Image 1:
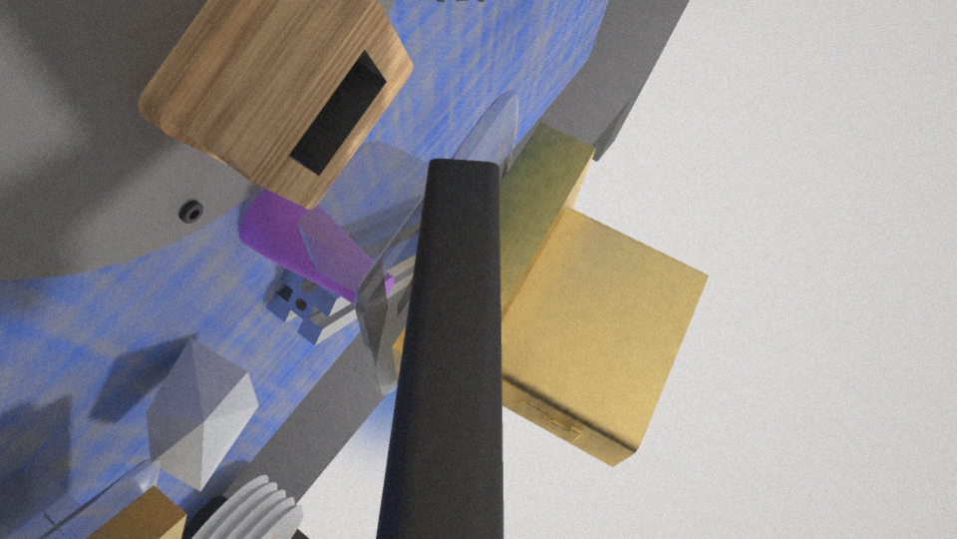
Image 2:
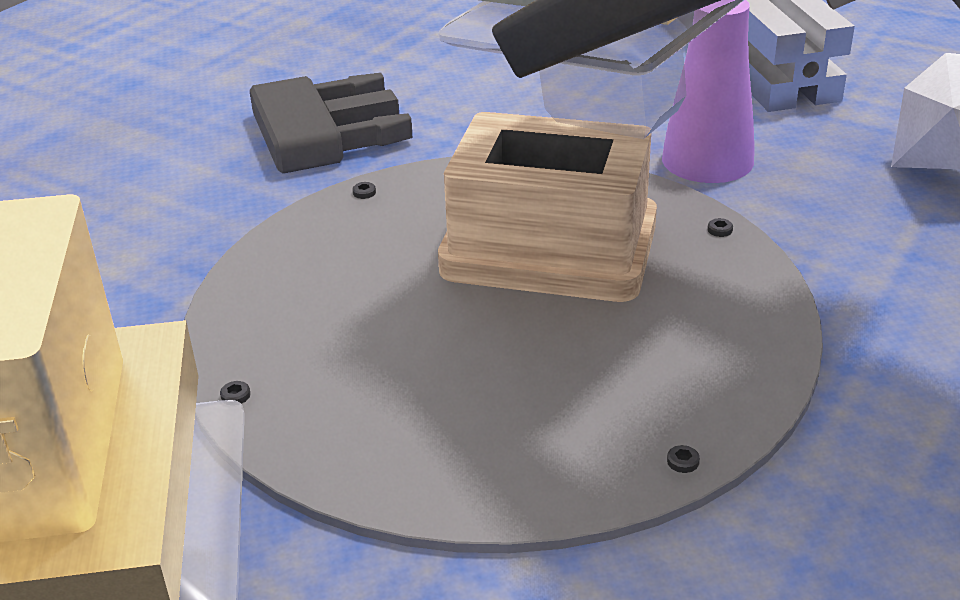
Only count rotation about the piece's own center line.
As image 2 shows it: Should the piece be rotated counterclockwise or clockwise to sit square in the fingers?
Counterclockwise
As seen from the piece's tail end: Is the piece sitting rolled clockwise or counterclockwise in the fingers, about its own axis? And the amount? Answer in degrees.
Clockwise, 9 deg
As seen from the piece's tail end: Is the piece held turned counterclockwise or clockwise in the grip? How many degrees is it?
Clockwise, 9 deg
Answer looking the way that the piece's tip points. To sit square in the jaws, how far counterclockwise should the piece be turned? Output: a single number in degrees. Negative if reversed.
9
